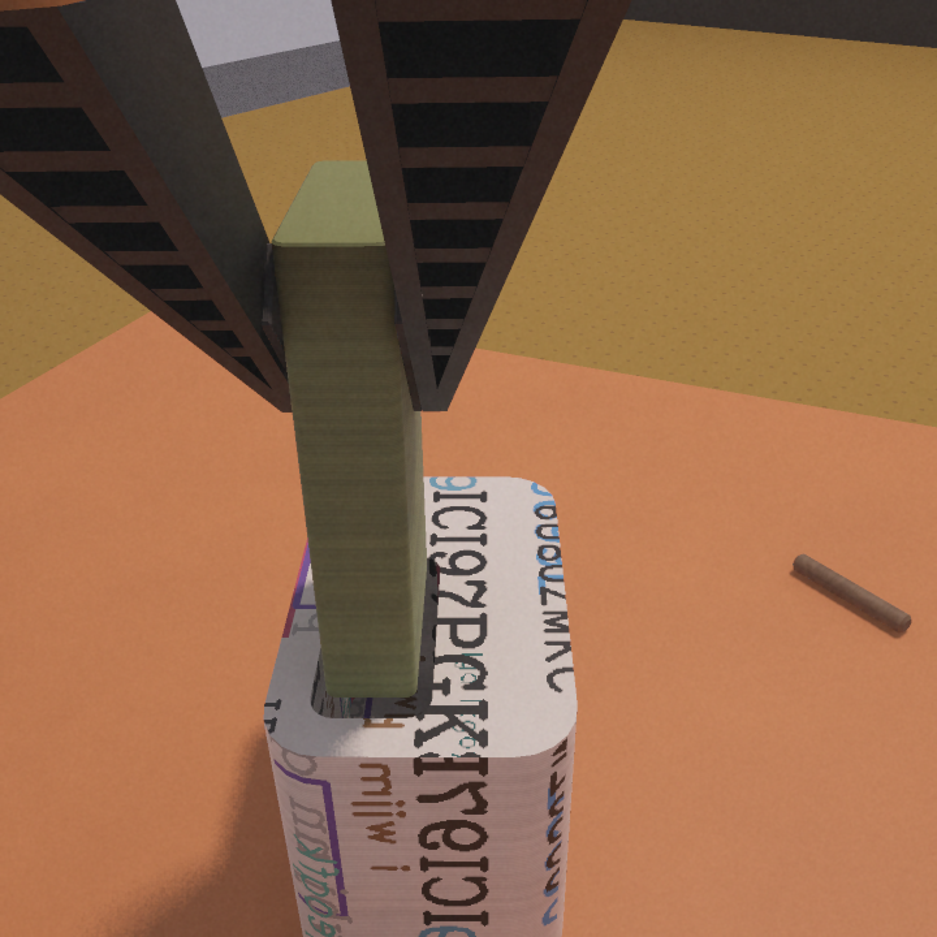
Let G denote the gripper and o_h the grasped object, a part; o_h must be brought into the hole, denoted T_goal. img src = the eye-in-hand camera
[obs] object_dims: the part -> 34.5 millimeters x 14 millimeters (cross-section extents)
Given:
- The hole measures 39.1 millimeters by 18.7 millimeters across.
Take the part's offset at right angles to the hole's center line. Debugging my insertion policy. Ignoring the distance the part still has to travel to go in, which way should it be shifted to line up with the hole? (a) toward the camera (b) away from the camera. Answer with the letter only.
a
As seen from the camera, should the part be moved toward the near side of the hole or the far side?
near
